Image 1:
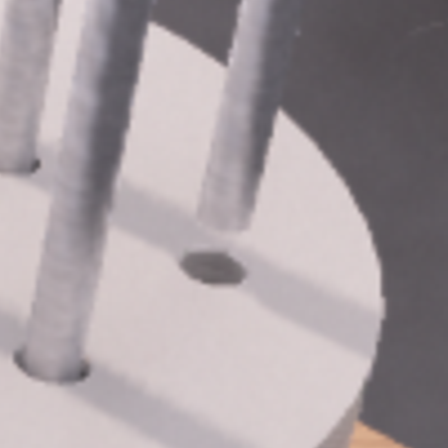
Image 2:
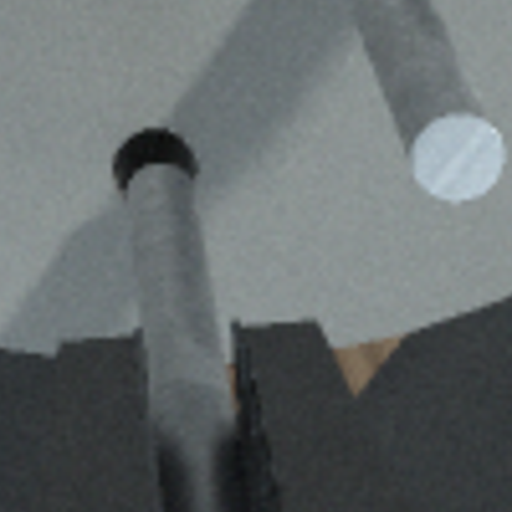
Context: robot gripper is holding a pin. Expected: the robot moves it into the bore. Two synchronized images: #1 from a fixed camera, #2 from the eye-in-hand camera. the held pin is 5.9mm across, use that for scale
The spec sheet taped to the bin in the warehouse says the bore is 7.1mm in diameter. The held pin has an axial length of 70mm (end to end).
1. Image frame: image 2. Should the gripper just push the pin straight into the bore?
Yes. It's lined up and straight, so guide it straight in.
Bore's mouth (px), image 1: (213, 266)
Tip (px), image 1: (223, 218)
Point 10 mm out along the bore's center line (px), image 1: (232, 184)
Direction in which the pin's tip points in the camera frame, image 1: [-0.17, 0.77, 0.61]
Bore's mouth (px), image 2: (154, 170)
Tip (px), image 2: (160, 196)
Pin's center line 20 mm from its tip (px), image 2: (175, 302)
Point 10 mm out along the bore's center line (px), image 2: (161, 218)
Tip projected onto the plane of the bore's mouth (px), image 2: (157, 169)
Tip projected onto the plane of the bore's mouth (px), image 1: (212, 265)
